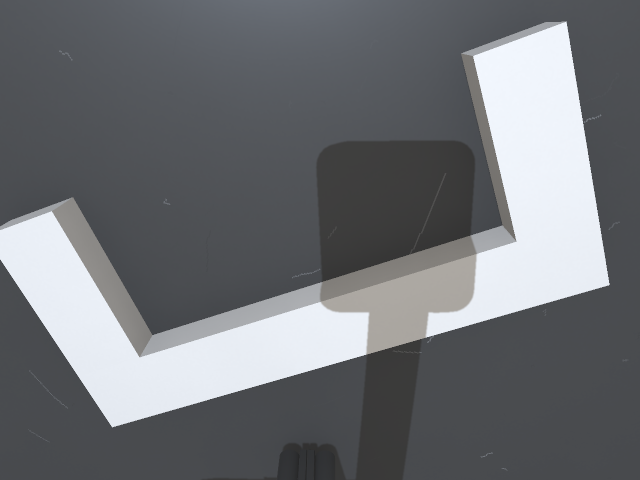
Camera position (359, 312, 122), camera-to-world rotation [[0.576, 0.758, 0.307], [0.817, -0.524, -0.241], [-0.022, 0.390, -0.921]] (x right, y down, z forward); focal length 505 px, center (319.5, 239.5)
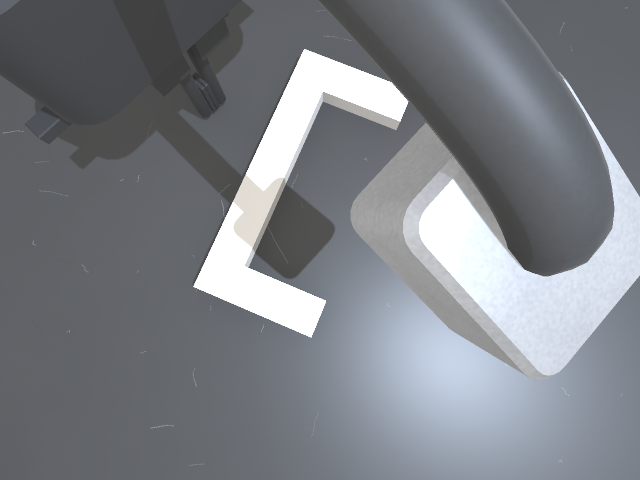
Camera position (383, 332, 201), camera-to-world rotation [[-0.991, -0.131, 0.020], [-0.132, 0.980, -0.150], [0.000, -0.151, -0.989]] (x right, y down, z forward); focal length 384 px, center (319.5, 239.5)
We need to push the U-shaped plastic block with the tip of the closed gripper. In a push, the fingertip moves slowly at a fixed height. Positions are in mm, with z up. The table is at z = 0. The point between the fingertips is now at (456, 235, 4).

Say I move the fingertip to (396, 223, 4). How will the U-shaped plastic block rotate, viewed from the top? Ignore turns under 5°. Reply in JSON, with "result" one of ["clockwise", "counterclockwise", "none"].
{"result": "clockwise"}

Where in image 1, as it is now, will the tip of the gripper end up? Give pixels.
(146, 345)

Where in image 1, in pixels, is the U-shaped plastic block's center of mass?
(313, 284)

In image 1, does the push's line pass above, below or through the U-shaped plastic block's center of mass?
Below it
